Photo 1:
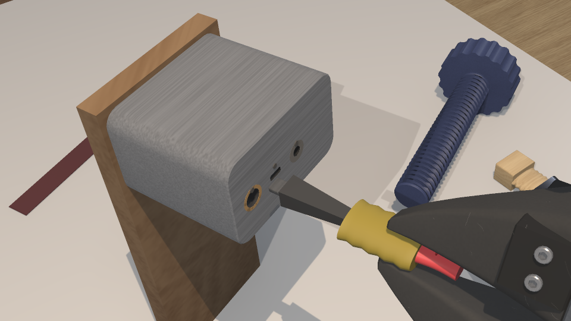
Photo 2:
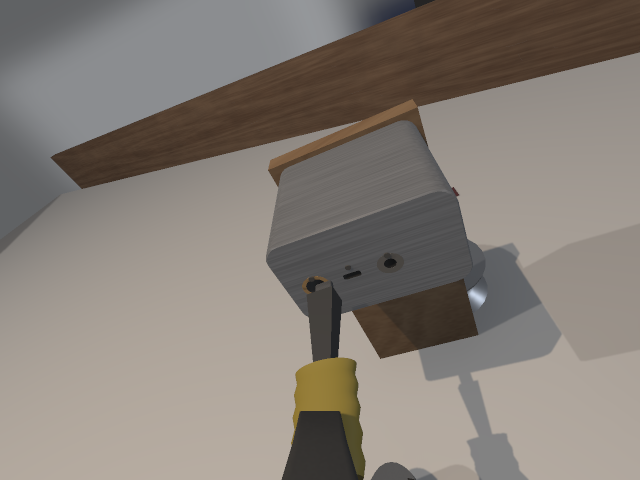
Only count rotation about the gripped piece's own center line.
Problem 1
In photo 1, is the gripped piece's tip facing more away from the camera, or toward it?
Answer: away
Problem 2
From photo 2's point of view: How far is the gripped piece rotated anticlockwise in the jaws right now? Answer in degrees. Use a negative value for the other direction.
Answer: 26
